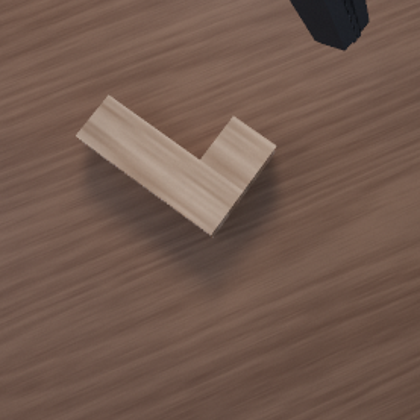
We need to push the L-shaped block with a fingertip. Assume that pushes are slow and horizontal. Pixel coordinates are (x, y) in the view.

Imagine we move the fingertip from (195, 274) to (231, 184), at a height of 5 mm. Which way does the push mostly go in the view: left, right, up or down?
up

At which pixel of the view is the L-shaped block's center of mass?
(180, 164)

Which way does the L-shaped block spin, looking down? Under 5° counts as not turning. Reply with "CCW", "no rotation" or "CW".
CCW
